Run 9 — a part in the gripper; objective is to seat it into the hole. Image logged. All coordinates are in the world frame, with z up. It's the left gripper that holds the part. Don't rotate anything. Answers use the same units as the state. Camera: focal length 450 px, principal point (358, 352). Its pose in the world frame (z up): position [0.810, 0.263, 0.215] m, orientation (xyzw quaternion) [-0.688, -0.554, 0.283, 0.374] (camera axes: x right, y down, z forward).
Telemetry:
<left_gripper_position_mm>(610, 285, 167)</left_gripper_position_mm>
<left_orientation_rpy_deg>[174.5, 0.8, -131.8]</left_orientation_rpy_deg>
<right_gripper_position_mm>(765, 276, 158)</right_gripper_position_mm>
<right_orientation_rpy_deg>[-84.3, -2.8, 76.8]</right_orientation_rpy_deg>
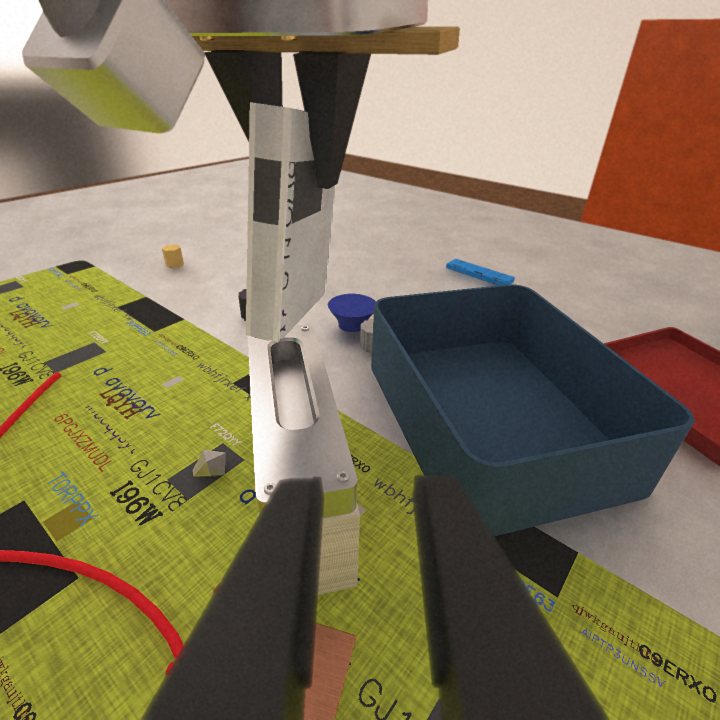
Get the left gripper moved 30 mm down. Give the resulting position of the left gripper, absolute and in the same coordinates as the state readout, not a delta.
(610, 285, 137)
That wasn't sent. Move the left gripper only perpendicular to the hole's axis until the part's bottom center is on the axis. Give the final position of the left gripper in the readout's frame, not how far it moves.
(618, 282, 167)
